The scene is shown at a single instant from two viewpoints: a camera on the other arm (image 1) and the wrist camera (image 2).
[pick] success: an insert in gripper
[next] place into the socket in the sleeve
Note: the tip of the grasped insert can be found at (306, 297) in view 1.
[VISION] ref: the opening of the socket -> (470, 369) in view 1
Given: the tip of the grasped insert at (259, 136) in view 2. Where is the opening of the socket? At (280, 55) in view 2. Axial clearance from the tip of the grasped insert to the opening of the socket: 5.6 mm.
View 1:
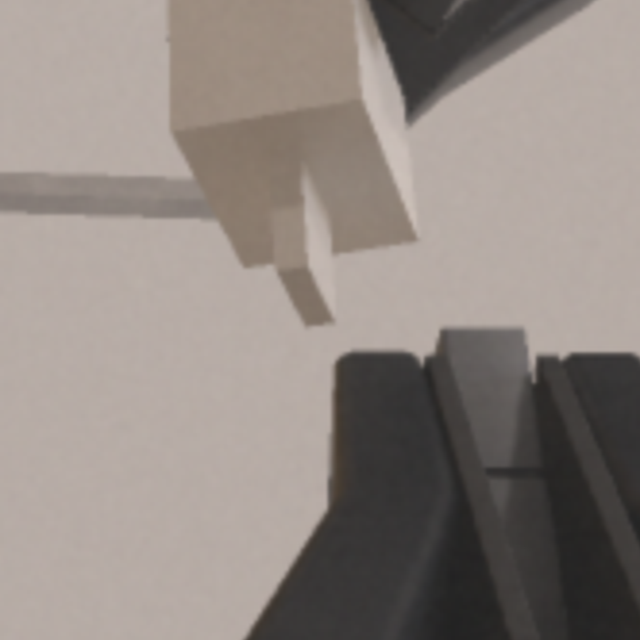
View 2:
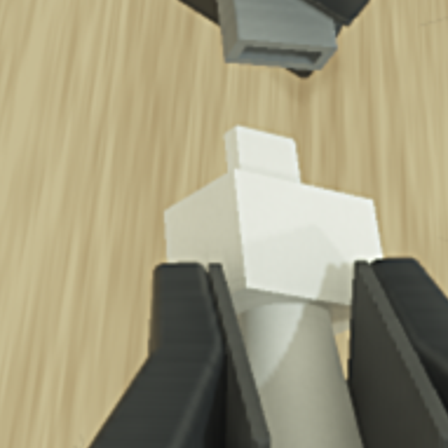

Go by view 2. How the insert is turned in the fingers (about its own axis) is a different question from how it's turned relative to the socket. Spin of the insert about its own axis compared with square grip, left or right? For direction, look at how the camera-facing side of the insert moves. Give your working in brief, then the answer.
Across its tip, its midline runs from (231, 129) to (286, 143)
Square in the fingers, that would run from (224, 136) to (294, 135)
So it's rolled about 30° right
Answer: Right
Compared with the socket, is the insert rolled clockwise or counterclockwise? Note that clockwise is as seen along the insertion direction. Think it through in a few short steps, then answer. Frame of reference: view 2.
Across its tip, its midline runs from (231, 129) to (286, 143)
Matched to the socket, that would run from (226, 133) to (292, 138)
So it's rolled about 18° clockwise
Answer: Clockwise
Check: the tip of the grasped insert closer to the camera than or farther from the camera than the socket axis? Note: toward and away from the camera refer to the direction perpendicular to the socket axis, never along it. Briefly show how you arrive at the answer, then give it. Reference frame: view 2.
View 2: tip at (259, 136), socket at (280, 55)
View 1: tip at (306, 297), socket at (470, 369)
Let g be the gap along the axis, d the offset away from view 2's camera, and s the offset to the right in view 2
s ≈ -4.1 mm
In view 2 it looks 10.4 mm out along the axis: 0.88 g + 0.47 d + 0.01 s = 10.4
In view 1 it looks -11.8 mm across the axis (right is positive): -0.82 d + 0.57 s = -11.8
Solving: g = 5.7 mm, d = 11.5 mm
Answer: Farther
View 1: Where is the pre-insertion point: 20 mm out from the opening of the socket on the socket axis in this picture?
(442, 148)
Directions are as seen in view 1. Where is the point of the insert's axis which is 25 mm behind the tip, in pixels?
(289, 37)
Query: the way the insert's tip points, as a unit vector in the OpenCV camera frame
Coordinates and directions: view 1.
[0.00, 0.76, -0.65]
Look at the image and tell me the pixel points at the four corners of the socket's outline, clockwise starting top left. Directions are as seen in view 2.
(245, 45), (323, 52), (314, 64), (237, 58)
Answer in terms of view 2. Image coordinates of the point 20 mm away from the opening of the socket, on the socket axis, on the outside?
(300, 203)
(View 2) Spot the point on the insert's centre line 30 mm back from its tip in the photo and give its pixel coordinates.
(287, 364)
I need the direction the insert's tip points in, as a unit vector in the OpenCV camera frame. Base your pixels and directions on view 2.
[-0.03, -0.84, 0.55]
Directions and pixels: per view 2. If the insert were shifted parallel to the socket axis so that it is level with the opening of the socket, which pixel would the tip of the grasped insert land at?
(254, 98)
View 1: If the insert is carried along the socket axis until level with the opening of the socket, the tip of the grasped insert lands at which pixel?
(311, 364)
